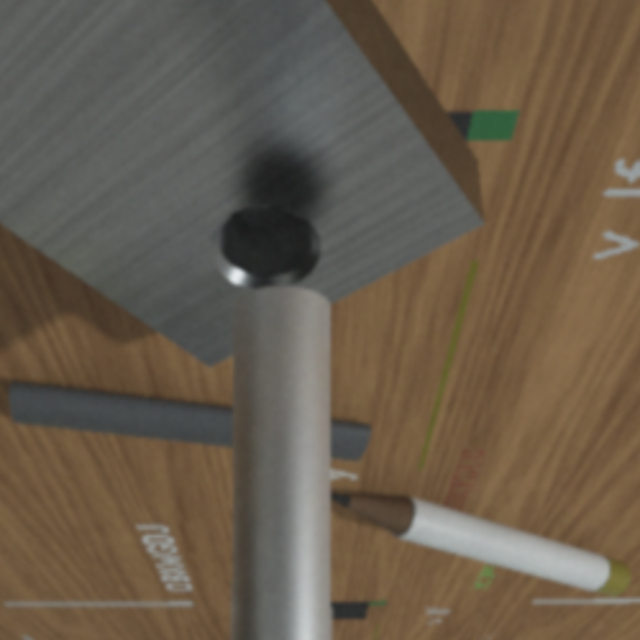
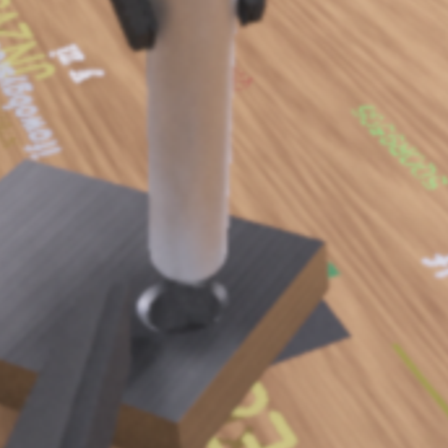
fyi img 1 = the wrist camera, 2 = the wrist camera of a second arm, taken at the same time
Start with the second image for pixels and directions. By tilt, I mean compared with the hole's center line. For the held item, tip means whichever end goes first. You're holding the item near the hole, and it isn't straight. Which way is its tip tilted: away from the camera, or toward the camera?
away

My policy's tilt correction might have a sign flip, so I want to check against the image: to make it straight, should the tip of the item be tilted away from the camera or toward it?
The tip should be tilted toward the camera.

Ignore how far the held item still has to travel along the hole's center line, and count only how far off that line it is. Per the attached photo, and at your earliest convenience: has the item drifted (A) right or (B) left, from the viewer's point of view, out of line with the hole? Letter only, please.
A

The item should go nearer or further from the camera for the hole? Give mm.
Nearer, 1.5 mm.

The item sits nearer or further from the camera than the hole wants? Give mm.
Further, 1.5 mm.

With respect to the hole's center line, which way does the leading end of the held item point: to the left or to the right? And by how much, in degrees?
4° left
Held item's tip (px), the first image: (281, 307)
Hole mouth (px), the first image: (265, 250)
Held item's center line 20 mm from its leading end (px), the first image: (281, 434)
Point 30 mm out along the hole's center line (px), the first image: (262, 409)
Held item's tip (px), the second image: (188, 250)
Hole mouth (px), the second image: (183, 303)
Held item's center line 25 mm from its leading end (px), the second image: (189, 170)
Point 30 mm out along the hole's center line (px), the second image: (167, 182)
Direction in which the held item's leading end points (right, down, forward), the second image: [-0.06, 0.70, 0.71]
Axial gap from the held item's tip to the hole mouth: 12.0 mm
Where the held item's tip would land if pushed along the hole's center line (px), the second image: (194, 297)
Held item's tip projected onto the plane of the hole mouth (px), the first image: (282, 246)
